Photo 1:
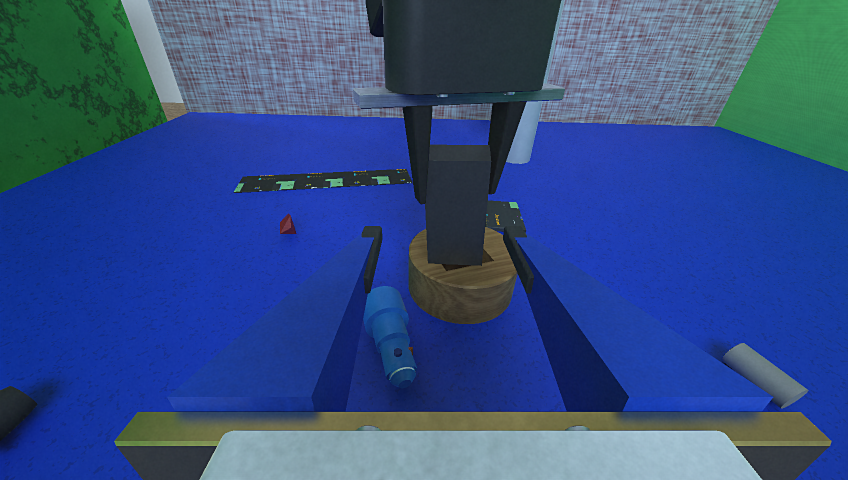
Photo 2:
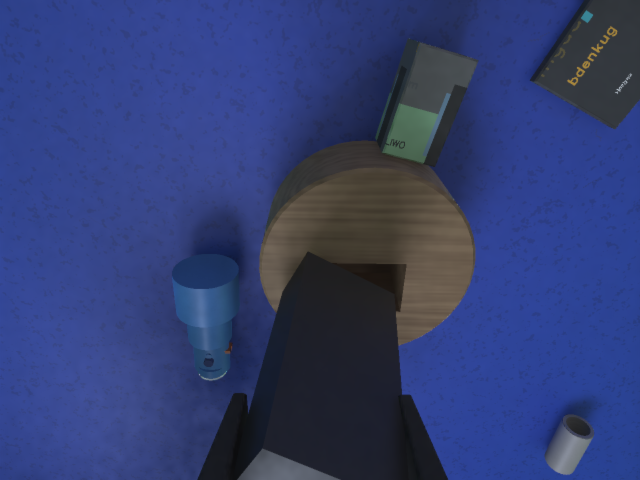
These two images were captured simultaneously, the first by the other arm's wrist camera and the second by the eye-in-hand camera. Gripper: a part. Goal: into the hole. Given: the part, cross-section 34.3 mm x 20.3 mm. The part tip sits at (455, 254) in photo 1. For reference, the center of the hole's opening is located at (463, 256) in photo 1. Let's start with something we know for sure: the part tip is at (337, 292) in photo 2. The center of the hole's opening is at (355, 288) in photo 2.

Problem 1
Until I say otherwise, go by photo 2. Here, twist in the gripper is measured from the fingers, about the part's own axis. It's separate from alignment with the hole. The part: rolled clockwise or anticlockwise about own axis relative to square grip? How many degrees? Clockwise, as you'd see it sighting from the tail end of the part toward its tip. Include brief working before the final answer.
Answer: Across its tip, its midline runs from (294, 272) to (378, 312)
Square in the fingers, that would run from (289, 289) to (386, 296)
So it's rolled about 27° clockwise
Answer: 27 deg clockwise
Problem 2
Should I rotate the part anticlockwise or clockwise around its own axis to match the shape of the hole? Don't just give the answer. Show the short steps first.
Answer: Across its tip, its midline runs from (294, 272) to (378, 312)
Matched to the hole, that would run from (289, 289) to (386, 296)
So it's rolled about 27° clockwise
Answer: Anticlockwise
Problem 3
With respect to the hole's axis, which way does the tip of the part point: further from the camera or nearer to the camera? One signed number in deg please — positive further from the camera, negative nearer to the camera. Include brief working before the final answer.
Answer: Tip at (337, 292)
50 mm back along its center line: (325, 414)
If it were straight, that would be at (345, 409)
The difference has a component of 4.7 px further from the camera
At about 2.69 px/mm, that's 4.7 / 2.69 = 1.7 mm
Its tail end leans asin(1.7 / 50) = 2° that way, so its tip points nearer to the camera
Answer: -2
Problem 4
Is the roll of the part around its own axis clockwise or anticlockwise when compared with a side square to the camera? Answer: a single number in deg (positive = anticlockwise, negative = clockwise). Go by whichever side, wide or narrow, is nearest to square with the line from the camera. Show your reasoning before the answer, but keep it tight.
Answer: Across its tip, its midline runs from (294, 272) to (378, 312)
Square to the camera, that would run from (289, 287) to (385, 298)
So it's rolled about 24° clockwise
Answer: -24
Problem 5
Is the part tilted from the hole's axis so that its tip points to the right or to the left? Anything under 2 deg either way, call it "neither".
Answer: Right
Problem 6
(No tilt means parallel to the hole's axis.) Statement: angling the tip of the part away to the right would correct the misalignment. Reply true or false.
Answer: false
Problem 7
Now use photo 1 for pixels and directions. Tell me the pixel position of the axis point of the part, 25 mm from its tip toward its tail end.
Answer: (455, 223)
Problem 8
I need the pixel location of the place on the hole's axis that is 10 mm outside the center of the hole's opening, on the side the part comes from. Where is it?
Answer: (465, 244)
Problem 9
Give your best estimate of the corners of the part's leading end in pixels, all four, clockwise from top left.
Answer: (430, 243), (480, 245), (481, 265), (427, 263)
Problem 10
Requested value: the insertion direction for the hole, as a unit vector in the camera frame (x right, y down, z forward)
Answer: [-0.04, 0.83, 0.56]
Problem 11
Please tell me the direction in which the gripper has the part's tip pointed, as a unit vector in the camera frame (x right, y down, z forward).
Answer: [0.04, 0.78, 0.62]
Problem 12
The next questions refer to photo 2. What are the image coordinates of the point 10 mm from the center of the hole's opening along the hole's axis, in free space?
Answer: (357, 305)
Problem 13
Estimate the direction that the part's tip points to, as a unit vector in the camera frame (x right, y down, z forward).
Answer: [0.10, -0.52, 0.85]
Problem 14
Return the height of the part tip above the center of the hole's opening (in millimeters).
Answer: 3.3
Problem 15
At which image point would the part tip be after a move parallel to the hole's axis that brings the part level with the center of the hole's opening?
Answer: (337, 287)
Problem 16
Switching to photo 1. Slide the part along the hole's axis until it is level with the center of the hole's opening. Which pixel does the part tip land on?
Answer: (454, 258)
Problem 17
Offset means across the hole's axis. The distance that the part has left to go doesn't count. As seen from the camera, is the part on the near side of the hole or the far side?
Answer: near
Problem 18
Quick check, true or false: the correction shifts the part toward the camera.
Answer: False
